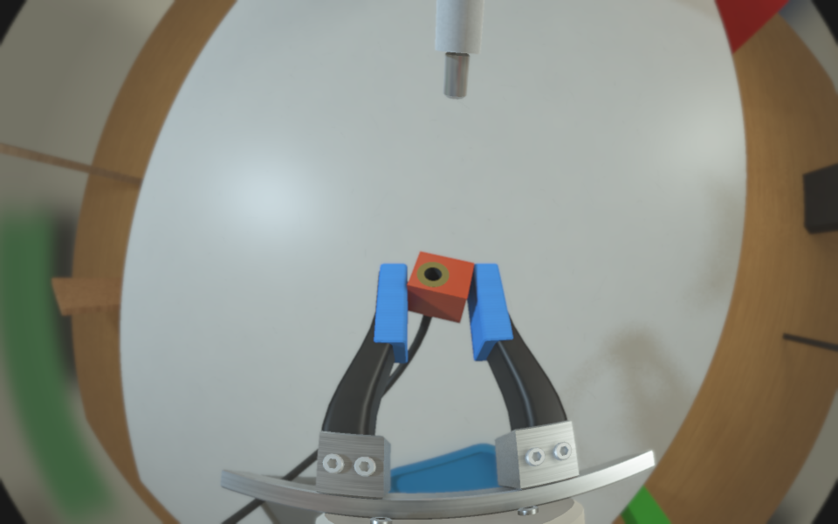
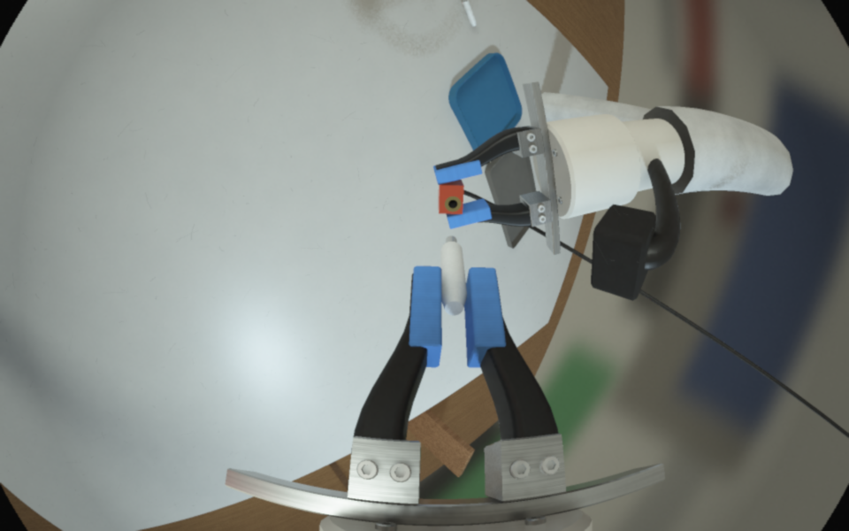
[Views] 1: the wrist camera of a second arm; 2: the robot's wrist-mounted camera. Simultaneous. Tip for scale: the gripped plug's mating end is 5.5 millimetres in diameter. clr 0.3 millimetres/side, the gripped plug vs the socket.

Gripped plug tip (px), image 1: (454, 97)
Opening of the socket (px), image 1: (433, 274)
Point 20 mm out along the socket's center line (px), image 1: (437, 229)
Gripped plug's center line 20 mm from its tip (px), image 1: (459, 12)
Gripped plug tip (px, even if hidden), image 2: (451, 240)
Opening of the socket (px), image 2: (452, 204)
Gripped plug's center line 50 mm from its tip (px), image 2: (454, 306)
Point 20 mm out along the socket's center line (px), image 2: (455, 214)
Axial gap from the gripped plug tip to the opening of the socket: 0.0565 m
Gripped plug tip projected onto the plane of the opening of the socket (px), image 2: (444, 202)
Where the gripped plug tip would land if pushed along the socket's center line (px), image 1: (438, 262)
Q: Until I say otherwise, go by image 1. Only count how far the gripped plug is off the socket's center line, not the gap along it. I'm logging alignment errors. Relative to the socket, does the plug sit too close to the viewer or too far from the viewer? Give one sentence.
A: It sits too far from the viewer.
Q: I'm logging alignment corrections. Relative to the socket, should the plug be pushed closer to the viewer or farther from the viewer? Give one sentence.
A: It should be pushed closer to the viewer.
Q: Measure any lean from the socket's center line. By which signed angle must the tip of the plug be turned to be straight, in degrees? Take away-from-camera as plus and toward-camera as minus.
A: +3°
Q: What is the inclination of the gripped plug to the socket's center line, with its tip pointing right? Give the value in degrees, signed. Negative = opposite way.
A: 1
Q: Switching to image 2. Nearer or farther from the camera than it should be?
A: nearer
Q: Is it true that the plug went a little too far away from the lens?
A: No
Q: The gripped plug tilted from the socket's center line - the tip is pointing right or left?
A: Right
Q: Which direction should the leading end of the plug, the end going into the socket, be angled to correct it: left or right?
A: left
